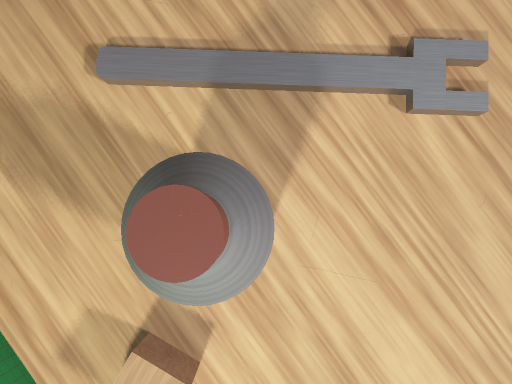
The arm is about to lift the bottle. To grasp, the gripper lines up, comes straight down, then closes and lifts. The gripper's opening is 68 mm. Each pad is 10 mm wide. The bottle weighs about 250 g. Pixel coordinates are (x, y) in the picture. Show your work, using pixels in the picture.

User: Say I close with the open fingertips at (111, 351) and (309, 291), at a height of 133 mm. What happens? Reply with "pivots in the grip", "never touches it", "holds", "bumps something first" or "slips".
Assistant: Way in: clear.
Between the pads: nothing. They close 12 mm to the side of it.
Answer: never touches it
